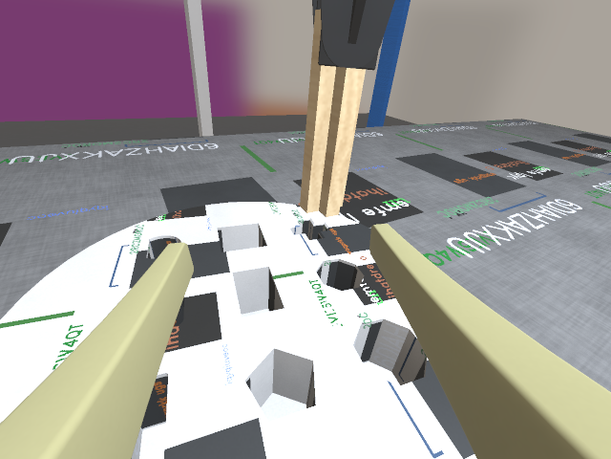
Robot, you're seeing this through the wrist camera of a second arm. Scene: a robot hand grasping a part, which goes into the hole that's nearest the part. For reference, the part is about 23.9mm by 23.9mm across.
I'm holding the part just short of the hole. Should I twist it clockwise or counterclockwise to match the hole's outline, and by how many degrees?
Clockwise, 9 degrees.

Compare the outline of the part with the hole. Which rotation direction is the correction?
Clockwise

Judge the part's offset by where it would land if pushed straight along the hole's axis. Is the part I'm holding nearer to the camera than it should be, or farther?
It's nearer than it should be.

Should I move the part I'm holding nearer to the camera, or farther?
I should move it farther.

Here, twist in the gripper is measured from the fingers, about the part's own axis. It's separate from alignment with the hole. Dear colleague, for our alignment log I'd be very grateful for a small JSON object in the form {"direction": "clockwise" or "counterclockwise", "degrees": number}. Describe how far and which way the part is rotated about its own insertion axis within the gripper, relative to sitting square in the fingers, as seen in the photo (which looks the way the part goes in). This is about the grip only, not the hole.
{"direction": "counterclockwise", "degrees": 25}

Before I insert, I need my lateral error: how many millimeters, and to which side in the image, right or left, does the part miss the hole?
6 mm, right

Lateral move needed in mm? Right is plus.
-6 mm

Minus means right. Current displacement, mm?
-6 mm
